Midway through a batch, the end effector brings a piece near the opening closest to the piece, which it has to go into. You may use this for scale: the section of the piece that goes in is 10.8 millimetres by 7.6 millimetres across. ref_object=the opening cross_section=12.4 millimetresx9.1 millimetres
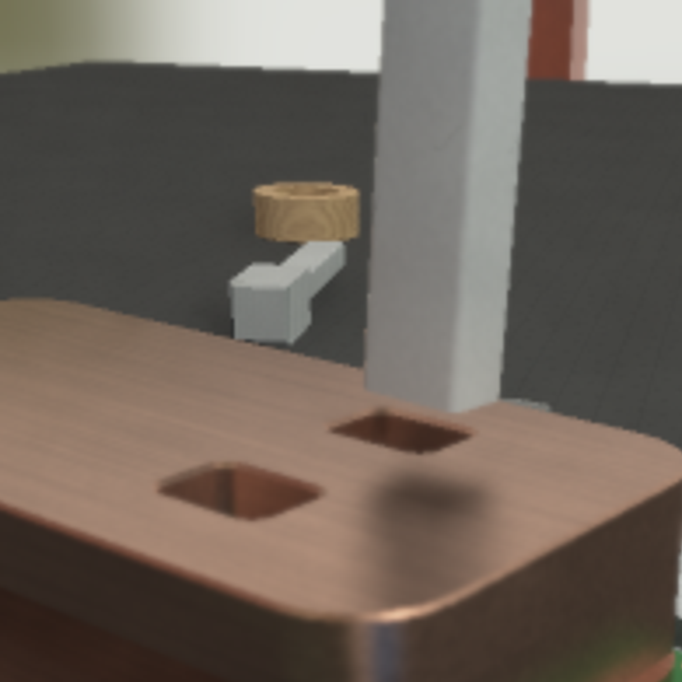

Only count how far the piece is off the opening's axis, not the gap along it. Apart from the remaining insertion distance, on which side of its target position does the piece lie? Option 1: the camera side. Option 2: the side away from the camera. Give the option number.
1

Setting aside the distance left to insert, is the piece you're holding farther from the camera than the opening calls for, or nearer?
Nearer

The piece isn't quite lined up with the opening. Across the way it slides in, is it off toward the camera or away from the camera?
toward

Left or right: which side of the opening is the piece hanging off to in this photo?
right

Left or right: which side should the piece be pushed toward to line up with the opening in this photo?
left

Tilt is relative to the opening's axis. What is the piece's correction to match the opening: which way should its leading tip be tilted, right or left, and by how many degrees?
Right, 2.7 degrees
